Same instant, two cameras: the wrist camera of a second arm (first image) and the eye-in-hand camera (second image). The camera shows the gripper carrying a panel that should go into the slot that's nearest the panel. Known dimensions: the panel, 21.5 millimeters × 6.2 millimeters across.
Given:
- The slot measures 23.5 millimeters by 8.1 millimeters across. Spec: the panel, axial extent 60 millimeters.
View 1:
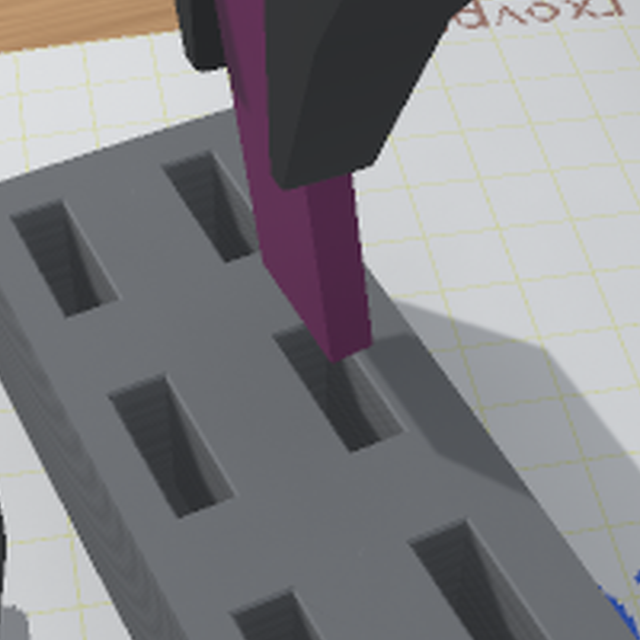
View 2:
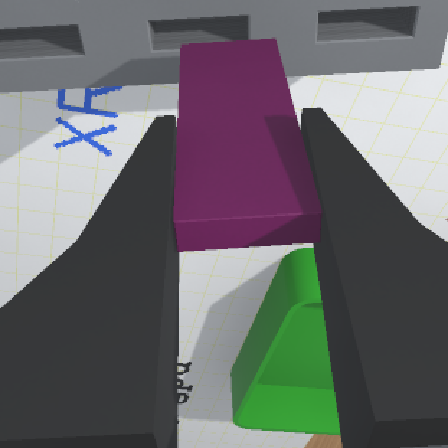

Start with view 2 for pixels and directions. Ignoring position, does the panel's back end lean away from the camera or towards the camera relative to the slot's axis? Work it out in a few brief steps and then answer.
Tip at [228, 53]
50 mm back along its center line: [243, 191]
If it were straight, that would be at [241, 217]
The difference has a component of 23.9 px towards the camera
At about 4.22 px/mm, that's 23.9 / 4.22 = 5.7 mm
Its back end leans asin(5.7 / 50) = 7° that way, so its tip points away from the camera
Final answer: Towards
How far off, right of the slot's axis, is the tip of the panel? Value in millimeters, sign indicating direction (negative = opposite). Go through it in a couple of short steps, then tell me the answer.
Tip at [228, 53], slot at [199, 34]
Gap along the axis ≈ 9.1 mm
Pushed straight in, it lands at [227, 32]
Its miss has a component of 28.0 px right
Scale that way ≈ 4.16 px/mm
Offset = 28.0 / 4.16 = 6.7 mm
Final answer: 6.7
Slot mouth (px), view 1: [338, 381]
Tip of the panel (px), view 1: [316, 304]
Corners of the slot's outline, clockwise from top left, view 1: [275, 335], [327, 317], [405, 430], [351, 450]
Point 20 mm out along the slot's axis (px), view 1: [340, 278]
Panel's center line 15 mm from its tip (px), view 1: [304, 227]
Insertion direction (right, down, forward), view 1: [-0.01, 0.64, 0.77]
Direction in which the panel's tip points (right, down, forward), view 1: [0.09, 0.61, 0.79]
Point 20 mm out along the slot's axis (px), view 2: [199, 82]
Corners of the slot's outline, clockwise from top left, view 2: [148, 22], [247, 16], [248, 46], [152, 51]
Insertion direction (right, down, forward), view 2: [-0.04, -0.64, 0.76]
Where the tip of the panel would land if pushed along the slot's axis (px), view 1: [316, 349]
